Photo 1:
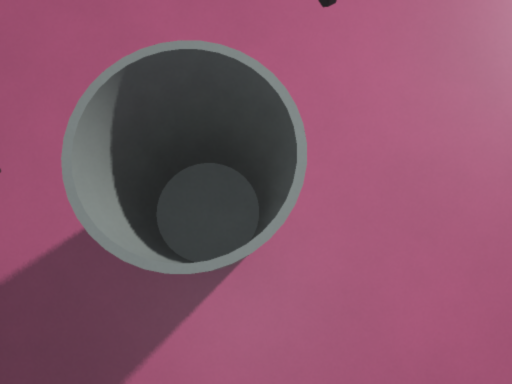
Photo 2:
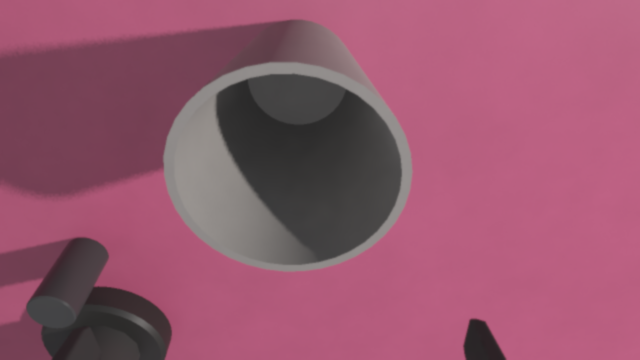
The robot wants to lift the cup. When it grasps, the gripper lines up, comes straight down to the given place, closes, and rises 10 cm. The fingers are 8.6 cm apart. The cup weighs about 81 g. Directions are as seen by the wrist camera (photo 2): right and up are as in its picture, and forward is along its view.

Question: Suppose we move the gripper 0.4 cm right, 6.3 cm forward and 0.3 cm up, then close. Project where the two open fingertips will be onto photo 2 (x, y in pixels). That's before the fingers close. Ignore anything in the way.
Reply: (190, 272) and (421, 267)

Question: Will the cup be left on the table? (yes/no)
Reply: yes
